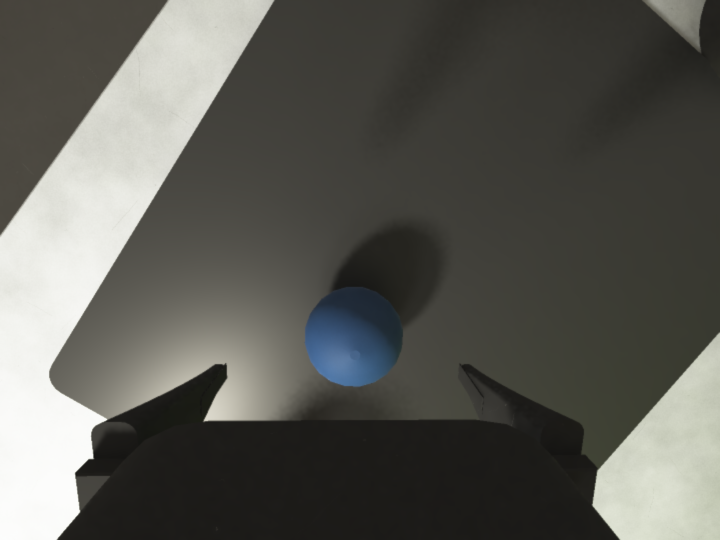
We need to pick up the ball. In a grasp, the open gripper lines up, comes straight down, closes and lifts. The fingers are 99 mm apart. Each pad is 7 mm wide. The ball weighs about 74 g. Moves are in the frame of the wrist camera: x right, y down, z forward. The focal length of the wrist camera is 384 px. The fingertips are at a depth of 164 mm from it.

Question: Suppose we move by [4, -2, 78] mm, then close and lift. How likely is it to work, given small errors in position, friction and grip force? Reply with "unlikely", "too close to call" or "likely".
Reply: likely

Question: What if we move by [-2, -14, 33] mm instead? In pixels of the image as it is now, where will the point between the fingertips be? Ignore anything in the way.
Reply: [342, 327]

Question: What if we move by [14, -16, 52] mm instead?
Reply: [371, 318]

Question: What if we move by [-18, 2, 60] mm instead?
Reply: [318, 346]

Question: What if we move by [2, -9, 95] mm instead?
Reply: [352, 320]
